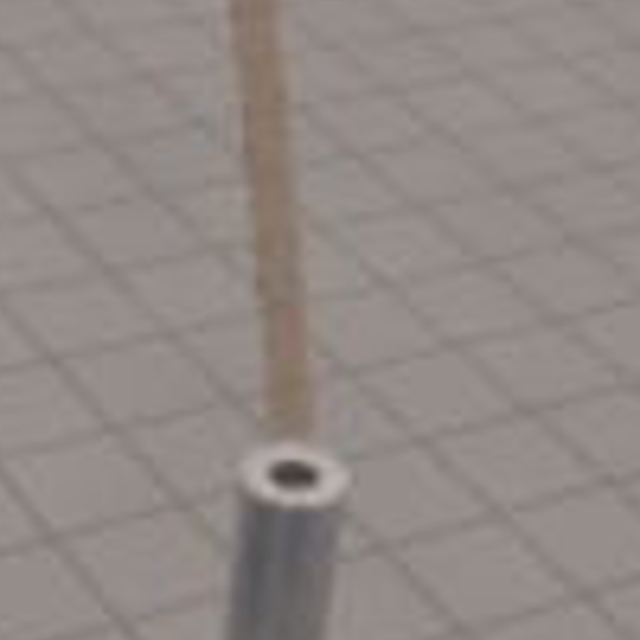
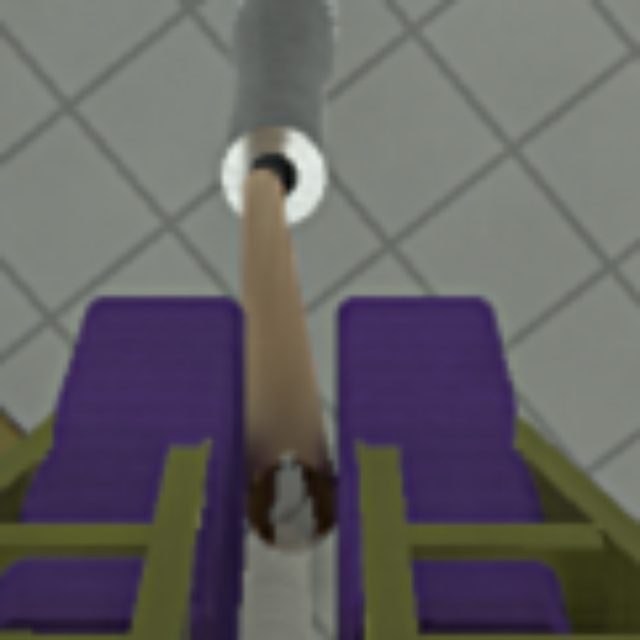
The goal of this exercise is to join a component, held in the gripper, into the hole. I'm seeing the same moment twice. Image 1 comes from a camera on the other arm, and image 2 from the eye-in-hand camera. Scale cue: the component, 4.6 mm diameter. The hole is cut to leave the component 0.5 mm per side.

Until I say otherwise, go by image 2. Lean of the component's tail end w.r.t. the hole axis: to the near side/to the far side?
near side
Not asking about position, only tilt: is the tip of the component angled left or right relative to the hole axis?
left
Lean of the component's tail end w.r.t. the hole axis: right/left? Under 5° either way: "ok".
ok
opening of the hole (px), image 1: [294, 475]
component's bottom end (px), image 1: [293, 428]
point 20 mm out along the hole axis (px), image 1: [314, 313]
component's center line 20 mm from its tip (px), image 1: [277, 255]
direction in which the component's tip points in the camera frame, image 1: [0.08, 0.87, 0.48]
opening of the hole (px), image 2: [273, 176]
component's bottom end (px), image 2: [261, 190]
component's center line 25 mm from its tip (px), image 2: [264, 225]
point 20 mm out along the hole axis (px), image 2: [269, 239]
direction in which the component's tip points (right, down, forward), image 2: [-0.03, 0.05, 1.00]
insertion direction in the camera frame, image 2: [0.01, -0.13, 0.99]
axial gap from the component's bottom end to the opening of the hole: 6.6 mm
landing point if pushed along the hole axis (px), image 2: [262, 171]
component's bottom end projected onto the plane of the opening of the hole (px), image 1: [287, 480]
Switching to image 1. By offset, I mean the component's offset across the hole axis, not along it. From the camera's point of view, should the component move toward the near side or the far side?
Toward the far side.
